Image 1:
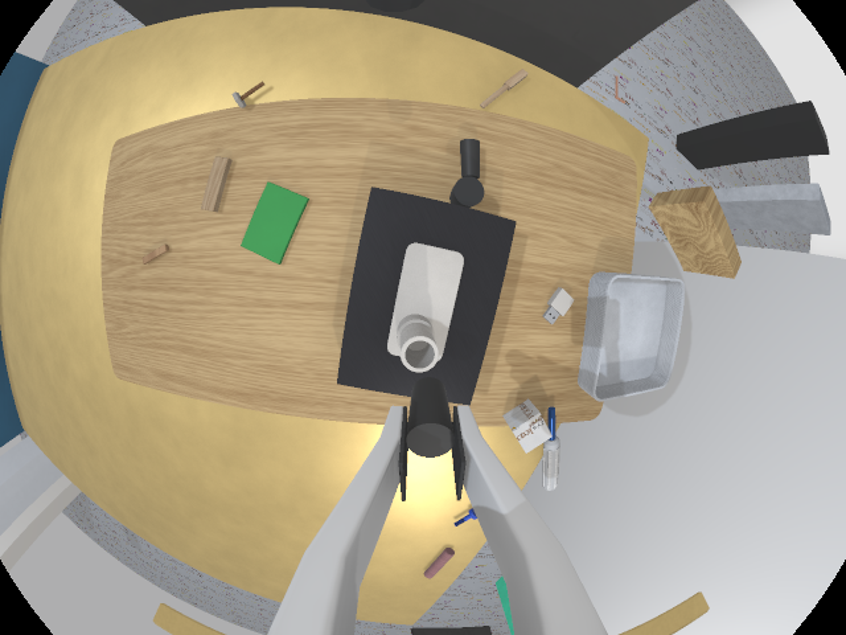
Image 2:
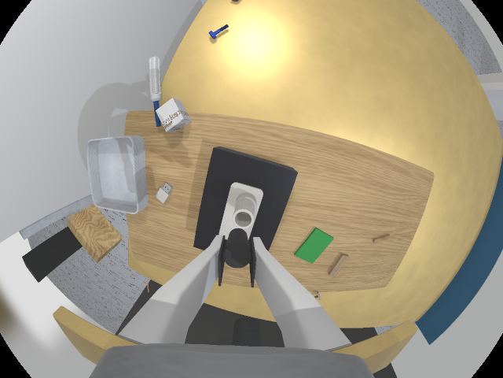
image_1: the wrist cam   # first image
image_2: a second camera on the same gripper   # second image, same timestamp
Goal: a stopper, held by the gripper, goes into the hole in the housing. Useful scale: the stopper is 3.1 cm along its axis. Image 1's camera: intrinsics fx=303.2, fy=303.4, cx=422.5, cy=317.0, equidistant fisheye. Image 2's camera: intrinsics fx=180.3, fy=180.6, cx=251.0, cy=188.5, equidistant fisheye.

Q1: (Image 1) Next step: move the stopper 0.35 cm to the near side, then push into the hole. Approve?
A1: No. Swing the stopper's back end 6° right and 7° to the near side, pivoting on its tip. Then make that move, and push it straight in.

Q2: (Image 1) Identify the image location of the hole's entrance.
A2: (419, 354)

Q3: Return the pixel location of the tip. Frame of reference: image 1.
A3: (428, 391)

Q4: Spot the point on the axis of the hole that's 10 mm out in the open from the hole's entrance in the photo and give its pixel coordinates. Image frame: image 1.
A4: (421, 361)

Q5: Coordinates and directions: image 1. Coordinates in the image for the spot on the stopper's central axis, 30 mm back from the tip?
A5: (430, 438)

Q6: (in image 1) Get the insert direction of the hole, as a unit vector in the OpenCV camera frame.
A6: [-0.08, -0.21, 0.97]

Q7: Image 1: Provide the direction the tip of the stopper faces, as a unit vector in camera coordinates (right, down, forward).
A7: [0.00, -0.34, 0.94]

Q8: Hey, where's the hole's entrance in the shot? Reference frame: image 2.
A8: (243, 219)

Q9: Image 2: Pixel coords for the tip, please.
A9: (238, 236)

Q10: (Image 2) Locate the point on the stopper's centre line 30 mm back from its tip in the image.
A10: (237, 256)

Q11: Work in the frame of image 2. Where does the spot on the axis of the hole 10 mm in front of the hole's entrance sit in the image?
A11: (242, 224)

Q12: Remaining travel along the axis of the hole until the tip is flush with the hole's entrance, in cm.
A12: 3.85 cm

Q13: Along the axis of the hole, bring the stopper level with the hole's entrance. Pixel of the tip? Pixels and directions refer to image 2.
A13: (242, 216)

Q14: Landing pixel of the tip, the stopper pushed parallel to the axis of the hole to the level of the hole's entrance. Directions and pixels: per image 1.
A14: (421, 360)

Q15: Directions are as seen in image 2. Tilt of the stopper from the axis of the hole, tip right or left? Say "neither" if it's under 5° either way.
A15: neither
